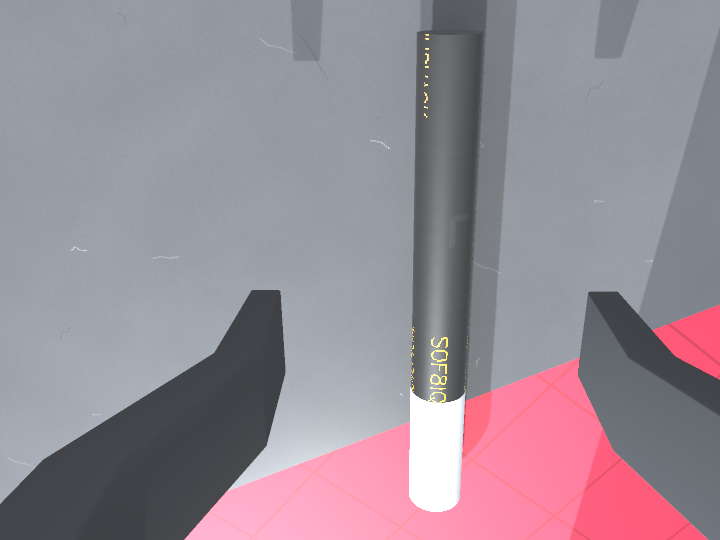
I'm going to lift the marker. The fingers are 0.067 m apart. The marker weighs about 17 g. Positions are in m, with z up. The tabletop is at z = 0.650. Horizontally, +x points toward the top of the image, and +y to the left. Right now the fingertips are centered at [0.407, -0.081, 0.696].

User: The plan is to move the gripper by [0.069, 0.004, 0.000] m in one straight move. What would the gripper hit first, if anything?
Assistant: Nothing

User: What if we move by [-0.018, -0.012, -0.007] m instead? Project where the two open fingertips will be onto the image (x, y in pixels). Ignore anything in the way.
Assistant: [337, 384] and [613, 387]

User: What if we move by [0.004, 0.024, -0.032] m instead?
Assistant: [208, 260] and [459, 261]

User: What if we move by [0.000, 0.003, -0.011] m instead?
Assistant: [278, 310] and [558, 311]
